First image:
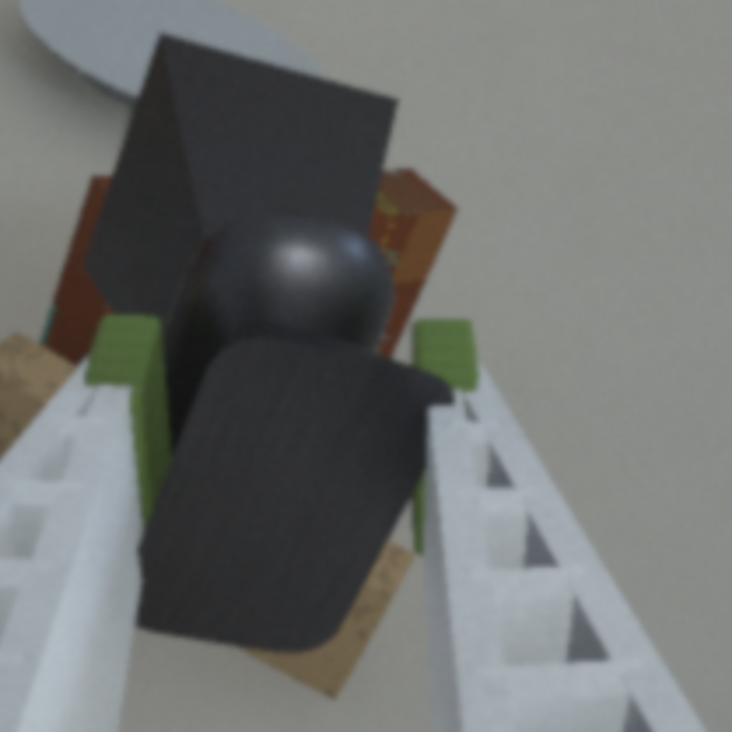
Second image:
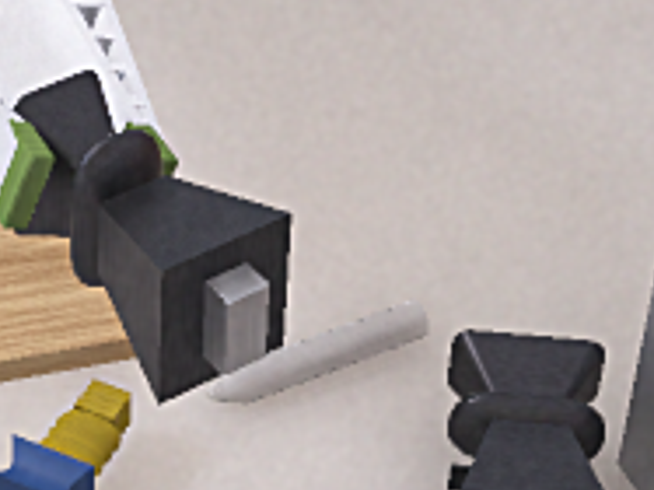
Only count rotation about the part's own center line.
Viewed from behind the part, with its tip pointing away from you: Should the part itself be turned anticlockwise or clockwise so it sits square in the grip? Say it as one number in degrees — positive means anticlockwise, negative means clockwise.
20.5
